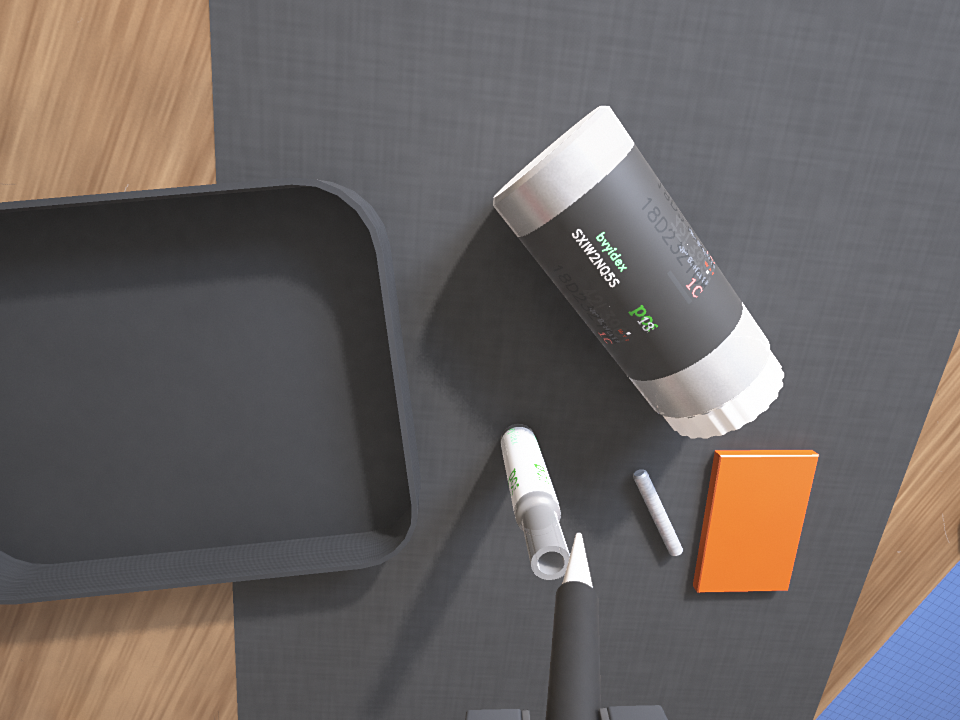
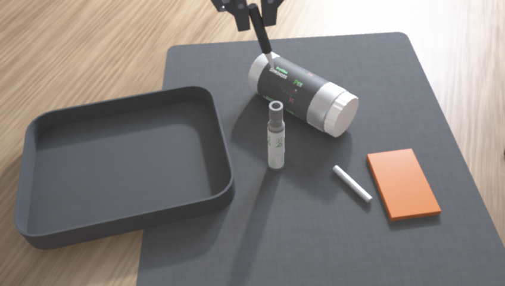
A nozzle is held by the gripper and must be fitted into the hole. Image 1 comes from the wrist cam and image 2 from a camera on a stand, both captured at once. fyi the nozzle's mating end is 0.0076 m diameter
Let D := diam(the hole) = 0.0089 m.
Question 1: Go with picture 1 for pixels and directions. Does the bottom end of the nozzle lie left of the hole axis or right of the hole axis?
right

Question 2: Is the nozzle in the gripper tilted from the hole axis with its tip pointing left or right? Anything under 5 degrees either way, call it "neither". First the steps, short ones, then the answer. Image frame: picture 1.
Tip at (578, 535)
50 mm back along its center line: (573, 704)
If it were straight, that would be at (643, 707)
The difference has a component of 65.5 px left
At about 5.61 px/mm, that's 65.5 / 5.61 = 11.7 mm
Its rear end leans asin(11.7 / 50) = 14° that way, so its tip points right
So: right

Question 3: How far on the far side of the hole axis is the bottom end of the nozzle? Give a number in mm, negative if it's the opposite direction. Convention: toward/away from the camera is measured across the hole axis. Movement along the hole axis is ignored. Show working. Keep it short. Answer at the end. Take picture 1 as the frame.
Picture 1: tip at (578, 535), hole at (551, 563)
Picture 2: tip at (273, 69), hole at (276, 105)
Let g be the gap along the axis, d the offset away from picture 1's camera, and s the offset to the right in picture 1
s ≈ 10.2 mm
In picture 1 it looks -5.0 mm out along the axis: 0.64 g + 0.77 d - 0.03 s = -5.0
In picture 2 it looks 35.1 mm out along the axis: 0.71 g - 0.62 d + 0.33 s = 35.1
Solving: g = 22.8 mm, d = -25.1 mm
So: -25.1

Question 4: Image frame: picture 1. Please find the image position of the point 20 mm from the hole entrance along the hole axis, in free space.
(563, 608)

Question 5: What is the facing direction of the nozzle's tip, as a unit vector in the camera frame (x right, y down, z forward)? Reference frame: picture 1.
[0.19, -0.29, 0.94]

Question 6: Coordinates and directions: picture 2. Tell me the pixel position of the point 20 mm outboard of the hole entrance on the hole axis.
(276, 90)

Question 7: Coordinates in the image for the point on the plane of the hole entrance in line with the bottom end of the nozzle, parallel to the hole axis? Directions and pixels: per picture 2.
(273, 86)

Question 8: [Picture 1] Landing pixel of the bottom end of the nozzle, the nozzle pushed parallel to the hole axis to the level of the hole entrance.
(561, 490)

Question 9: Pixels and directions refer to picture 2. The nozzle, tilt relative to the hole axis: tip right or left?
right
